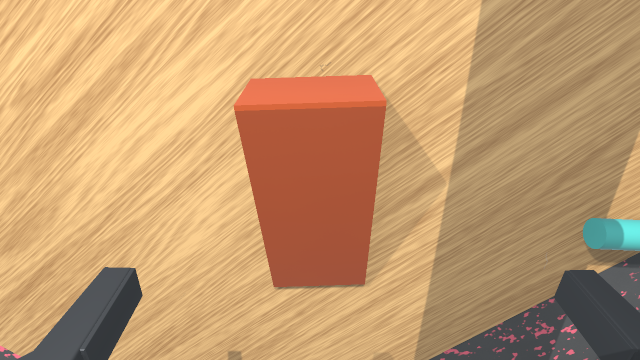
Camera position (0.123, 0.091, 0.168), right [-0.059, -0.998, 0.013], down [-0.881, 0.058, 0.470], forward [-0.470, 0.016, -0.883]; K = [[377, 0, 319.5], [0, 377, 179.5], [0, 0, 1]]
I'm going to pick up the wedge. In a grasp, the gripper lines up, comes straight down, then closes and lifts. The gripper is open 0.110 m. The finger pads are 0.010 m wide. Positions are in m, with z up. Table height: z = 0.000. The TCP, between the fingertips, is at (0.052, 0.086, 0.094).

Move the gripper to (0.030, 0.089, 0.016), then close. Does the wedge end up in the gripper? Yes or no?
Yes
